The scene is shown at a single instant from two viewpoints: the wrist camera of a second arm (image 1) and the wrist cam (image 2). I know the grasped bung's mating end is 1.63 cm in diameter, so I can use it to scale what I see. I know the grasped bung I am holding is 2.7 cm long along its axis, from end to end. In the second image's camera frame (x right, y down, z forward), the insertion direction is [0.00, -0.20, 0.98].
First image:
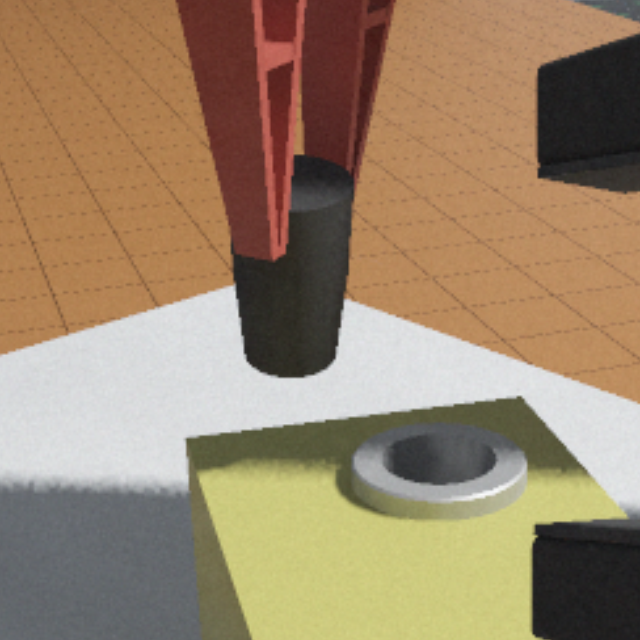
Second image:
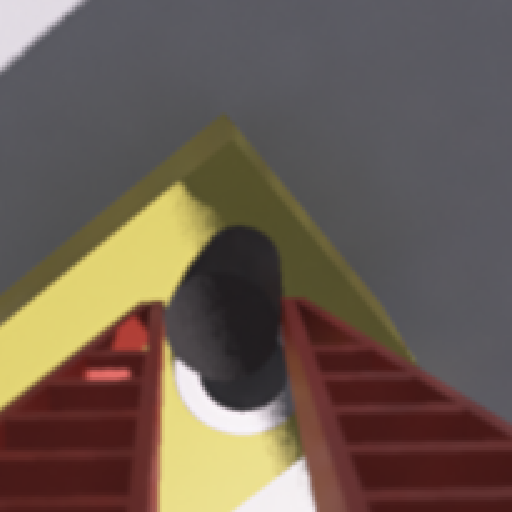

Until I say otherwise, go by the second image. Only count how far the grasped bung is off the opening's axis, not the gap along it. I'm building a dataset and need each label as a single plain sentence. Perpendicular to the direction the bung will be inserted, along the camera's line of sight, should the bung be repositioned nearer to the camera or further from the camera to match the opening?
It should be repositioned further from the camera.
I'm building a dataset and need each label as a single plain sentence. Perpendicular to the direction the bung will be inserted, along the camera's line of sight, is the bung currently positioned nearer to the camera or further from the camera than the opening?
It is positioned nearer to the camera.
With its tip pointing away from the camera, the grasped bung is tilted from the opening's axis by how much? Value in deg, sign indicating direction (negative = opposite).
-5.8
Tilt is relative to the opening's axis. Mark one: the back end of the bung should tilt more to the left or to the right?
right
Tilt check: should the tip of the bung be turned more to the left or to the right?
left
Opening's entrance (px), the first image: [438, 458]
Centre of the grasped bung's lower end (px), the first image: [290, 352]
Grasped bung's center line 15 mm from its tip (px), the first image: [290, 262]
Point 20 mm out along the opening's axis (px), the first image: [438, 328]
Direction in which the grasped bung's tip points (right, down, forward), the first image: [-0.03, 0.81, 0.58]
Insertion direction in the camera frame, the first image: [0.02, 0.91, 0.42]
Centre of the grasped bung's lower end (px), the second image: [240, 262]
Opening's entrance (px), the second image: [243, 369]
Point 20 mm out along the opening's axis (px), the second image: [248, 406]
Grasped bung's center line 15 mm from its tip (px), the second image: [230, 295]
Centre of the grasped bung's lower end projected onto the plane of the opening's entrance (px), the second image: [237, 246]
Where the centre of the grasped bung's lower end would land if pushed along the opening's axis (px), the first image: [294, 435]
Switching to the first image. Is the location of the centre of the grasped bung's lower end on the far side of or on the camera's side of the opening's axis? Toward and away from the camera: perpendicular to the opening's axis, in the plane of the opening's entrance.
Far side
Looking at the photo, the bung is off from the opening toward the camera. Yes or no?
No
